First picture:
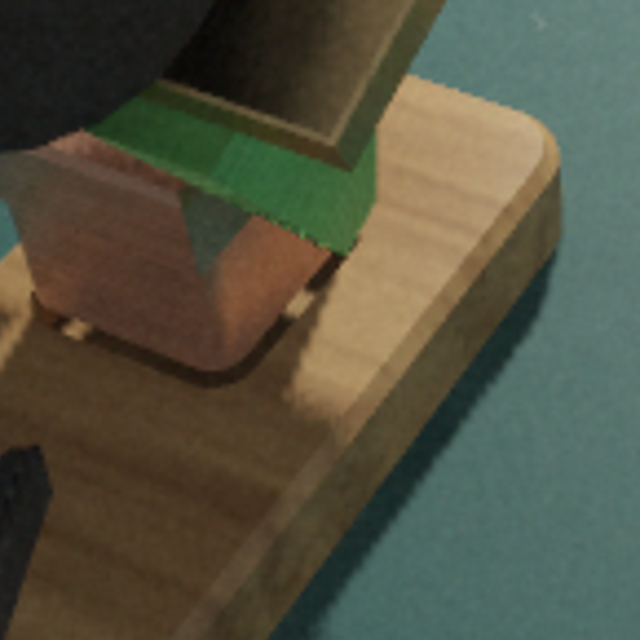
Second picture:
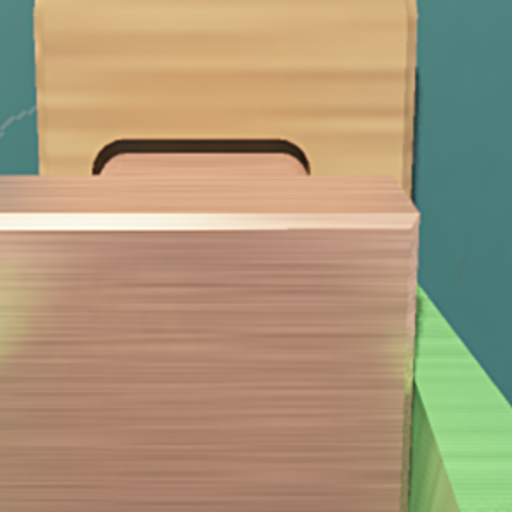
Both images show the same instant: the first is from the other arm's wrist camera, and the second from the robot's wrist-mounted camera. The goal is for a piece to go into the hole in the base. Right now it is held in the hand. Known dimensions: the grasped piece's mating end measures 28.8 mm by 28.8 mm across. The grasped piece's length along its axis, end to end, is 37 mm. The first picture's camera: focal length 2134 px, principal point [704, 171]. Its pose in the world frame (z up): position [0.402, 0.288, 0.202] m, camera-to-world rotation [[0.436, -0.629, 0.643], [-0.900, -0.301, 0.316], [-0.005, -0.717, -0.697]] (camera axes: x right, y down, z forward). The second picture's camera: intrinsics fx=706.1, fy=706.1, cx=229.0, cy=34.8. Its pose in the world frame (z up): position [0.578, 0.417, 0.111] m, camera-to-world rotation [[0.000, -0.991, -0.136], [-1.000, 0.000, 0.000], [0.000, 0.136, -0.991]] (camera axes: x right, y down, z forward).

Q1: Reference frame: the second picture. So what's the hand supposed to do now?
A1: It's lined up and straight, so guide it straight in.
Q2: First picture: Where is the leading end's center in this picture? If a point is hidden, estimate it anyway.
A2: [196, 260]
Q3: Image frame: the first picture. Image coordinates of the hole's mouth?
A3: [197, 266]
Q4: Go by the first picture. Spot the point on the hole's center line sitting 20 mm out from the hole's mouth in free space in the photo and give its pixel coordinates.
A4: [167, 146]
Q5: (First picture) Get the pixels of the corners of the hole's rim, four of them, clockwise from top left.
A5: [168, 147], [376, 223], [229, 399], [10, 311]
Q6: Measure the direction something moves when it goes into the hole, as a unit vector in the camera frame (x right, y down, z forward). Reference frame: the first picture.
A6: [0.00, 0.72, 0.70]
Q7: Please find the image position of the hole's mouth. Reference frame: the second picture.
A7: [201, 243]
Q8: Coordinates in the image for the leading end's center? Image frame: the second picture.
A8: [204, 249]
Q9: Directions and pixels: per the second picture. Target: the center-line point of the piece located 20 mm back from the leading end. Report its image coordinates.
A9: [198, 326]
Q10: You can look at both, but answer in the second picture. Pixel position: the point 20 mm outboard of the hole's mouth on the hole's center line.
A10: [195, 316]
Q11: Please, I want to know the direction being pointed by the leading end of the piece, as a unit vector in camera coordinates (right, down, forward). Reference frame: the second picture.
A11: [0.00, -0.14, 0.99]
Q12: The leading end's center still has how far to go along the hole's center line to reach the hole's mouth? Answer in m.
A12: 0.001 m
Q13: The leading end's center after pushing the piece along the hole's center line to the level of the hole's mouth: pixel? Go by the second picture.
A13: [204, 245]
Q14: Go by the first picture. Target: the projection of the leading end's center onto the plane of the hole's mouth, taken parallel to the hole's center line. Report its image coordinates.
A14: [198, 269]
